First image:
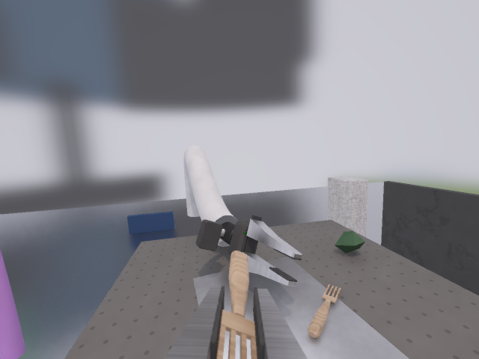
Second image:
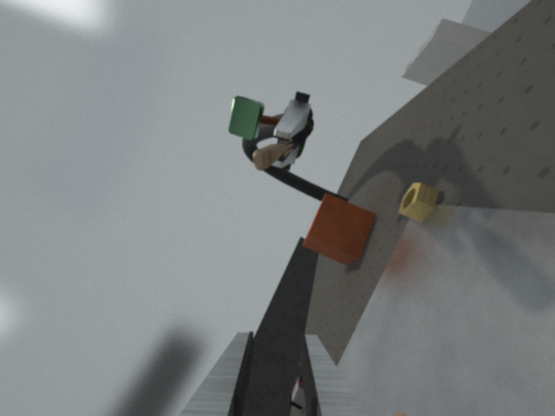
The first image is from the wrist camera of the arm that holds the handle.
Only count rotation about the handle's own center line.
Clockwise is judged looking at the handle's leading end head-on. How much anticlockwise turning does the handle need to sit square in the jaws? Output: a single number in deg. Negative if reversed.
-21
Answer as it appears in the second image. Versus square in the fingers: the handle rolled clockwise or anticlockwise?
Anticlockwise
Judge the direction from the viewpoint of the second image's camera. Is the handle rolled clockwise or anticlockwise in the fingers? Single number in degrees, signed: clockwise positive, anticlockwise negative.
-21
